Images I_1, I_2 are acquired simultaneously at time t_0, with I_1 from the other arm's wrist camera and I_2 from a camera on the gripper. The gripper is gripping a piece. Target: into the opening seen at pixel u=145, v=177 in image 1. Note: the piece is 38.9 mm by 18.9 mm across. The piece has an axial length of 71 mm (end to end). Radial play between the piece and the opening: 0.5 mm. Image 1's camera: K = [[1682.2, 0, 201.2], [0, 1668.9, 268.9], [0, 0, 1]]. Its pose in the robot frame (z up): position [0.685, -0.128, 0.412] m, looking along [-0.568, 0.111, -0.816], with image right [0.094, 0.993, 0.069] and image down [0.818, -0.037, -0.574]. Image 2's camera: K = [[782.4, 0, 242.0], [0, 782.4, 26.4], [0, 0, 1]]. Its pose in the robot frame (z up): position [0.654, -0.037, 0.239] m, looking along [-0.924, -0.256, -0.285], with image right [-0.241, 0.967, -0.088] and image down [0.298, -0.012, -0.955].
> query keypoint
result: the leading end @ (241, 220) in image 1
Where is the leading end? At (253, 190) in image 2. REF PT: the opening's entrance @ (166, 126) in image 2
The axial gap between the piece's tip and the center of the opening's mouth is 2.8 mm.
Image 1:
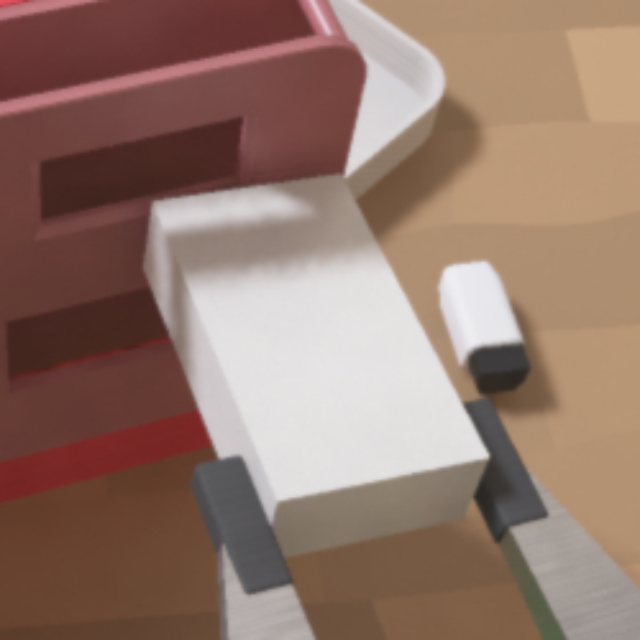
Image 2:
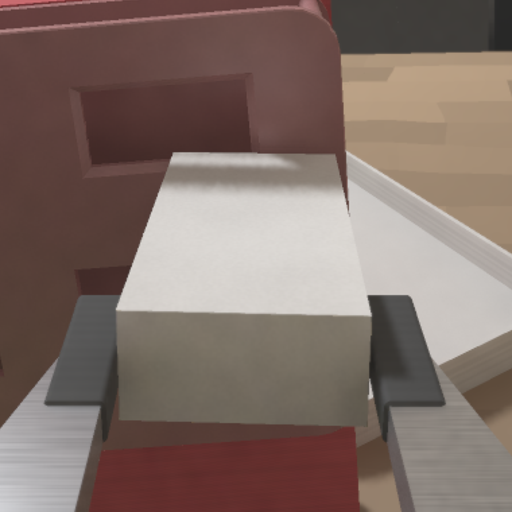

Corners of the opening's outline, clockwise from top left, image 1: (42, 167), (250, 121), (240, 187), (42, 233)
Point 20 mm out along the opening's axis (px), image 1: (179, 260)
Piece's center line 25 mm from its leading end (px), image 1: (284, 314)
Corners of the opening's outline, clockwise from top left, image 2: (77, 94), (245, 81), (252, 157), (89, 170)
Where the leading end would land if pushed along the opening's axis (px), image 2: (253, 184)
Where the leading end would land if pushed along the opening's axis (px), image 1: (236, 209)

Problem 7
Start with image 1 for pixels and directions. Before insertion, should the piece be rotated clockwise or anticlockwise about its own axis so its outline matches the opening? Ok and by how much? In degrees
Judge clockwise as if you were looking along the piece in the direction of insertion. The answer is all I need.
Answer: 5° anticlockwise

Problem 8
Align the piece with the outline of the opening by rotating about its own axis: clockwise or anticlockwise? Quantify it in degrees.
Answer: 5° anticlockwise

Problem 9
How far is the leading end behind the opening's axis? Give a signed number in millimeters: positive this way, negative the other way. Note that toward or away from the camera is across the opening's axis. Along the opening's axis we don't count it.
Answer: 22.4

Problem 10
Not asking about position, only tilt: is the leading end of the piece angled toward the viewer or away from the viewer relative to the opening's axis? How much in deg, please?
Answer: 6° away

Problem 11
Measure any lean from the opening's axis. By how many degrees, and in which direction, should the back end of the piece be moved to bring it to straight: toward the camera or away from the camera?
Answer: 6°, away from the camera
